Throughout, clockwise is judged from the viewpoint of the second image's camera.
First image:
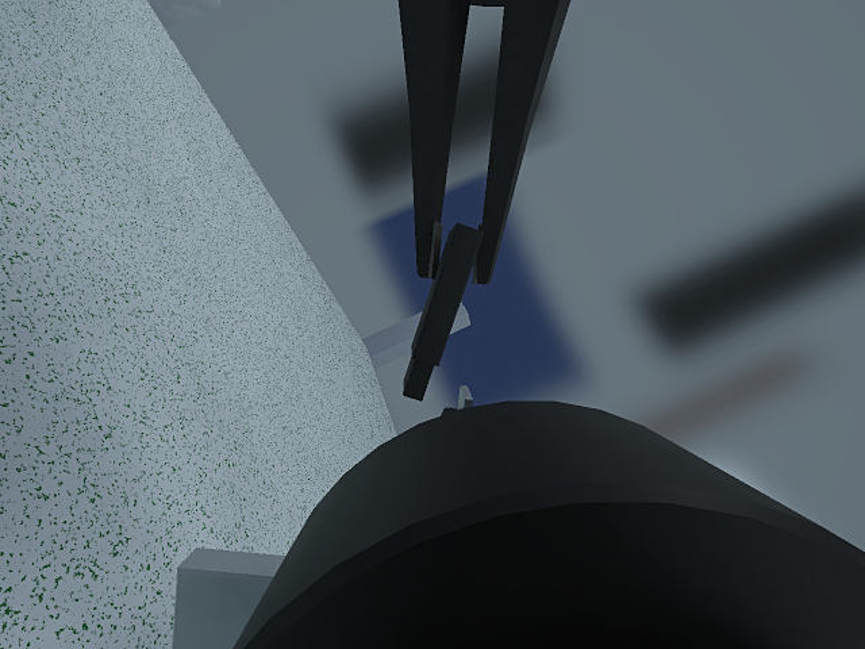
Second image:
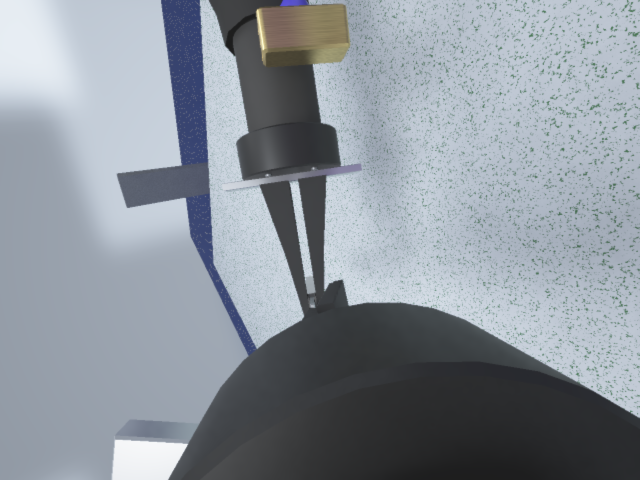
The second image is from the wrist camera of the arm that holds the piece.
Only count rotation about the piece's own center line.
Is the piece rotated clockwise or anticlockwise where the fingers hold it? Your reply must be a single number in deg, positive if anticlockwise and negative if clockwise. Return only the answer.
18
